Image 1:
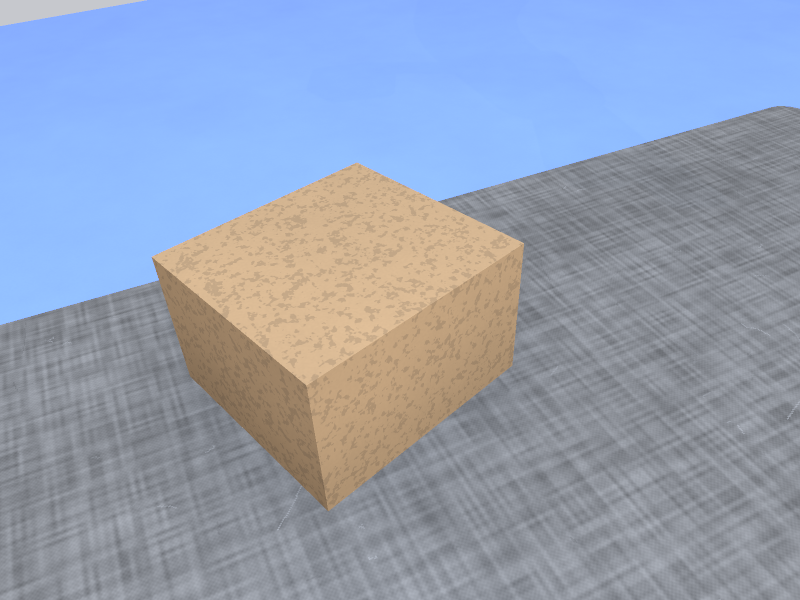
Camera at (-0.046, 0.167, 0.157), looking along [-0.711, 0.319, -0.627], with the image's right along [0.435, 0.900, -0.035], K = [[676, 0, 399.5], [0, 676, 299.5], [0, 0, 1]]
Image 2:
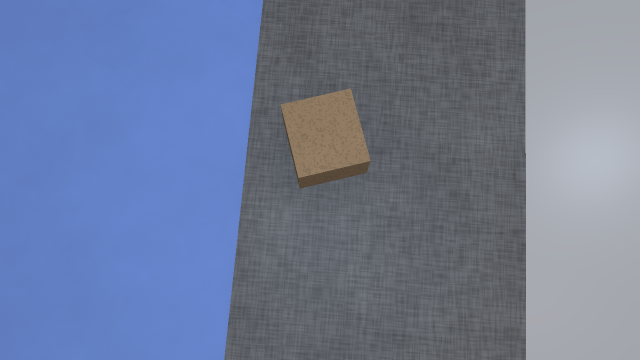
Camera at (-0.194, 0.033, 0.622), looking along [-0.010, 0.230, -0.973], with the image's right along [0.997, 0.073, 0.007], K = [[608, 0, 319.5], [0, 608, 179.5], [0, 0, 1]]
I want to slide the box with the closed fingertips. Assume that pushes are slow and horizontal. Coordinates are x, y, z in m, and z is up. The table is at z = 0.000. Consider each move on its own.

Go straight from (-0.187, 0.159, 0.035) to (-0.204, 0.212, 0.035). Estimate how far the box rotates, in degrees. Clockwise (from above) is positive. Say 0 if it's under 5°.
9

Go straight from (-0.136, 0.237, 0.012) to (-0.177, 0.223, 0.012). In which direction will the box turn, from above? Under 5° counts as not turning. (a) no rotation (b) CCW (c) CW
a

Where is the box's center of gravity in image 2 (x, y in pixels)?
(324, 139)

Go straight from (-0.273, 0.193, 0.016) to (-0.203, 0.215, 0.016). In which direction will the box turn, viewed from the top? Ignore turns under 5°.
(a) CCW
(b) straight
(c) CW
b
